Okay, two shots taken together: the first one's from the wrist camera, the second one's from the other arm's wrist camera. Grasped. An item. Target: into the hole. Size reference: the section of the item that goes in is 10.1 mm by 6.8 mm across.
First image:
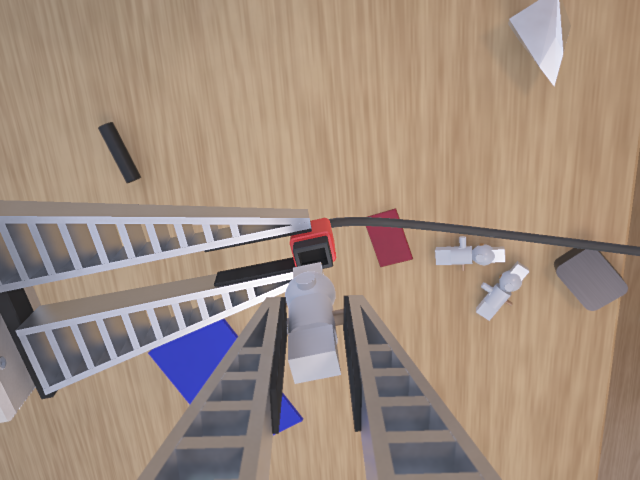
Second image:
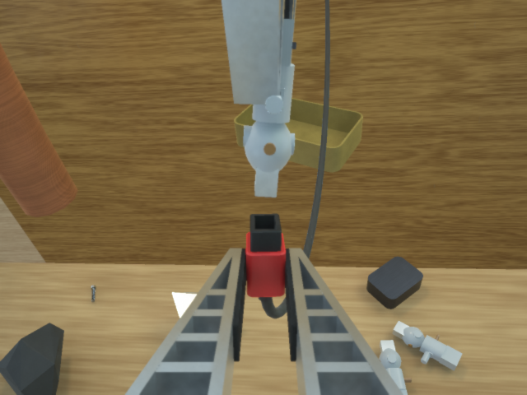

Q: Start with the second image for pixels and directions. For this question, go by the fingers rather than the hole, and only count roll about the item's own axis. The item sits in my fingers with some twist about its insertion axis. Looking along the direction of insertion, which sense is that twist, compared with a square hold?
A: Counterclockwise
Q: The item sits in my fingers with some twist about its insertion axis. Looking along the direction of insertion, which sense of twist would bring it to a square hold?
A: Clockwise
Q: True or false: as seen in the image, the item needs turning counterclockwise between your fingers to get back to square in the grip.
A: False
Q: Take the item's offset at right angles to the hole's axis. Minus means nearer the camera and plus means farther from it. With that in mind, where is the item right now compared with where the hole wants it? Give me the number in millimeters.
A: -2 mm
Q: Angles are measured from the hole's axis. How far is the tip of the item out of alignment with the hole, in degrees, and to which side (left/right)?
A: 4 degrees, left
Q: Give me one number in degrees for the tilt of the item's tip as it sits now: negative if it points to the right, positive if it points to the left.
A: +4°
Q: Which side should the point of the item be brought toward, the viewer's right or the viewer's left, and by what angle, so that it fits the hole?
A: The viewer's right, 4°
